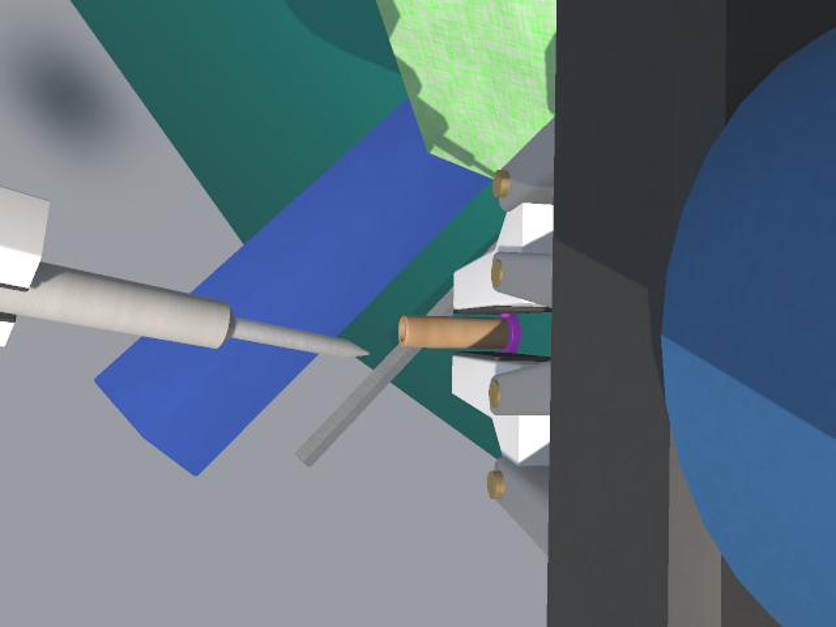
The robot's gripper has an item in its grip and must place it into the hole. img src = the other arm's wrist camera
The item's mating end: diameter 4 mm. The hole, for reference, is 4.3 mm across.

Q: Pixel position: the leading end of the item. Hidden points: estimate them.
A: (368, 353)
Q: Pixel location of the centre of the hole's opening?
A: (402, 331)
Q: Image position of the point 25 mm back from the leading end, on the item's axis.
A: (262, 332)
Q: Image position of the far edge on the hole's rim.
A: (399, 331)
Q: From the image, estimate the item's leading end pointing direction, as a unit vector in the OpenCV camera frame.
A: [0.79, 0.20, 0.58]
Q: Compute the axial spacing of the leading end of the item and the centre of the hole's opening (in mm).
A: 5.2
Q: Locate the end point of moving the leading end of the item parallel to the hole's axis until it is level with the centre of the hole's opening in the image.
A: (391, 353)
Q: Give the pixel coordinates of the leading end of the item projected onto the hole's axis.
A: (378, 330)
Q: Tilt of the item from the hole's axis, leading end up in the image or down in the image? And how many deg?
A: 9° down
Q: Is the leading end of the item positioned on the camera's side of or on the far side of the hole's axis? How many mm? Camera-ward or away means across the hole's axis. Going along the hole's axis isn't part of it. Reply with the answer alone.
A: 8.1 mm to the far side
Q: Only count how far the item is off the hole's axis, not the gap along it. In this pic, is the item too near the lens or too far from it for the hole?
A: Too far
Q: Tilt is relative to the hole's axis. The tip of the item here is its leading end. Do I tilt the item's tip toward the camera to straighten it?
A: Yes.
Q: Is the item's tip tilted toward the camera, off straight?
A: No.
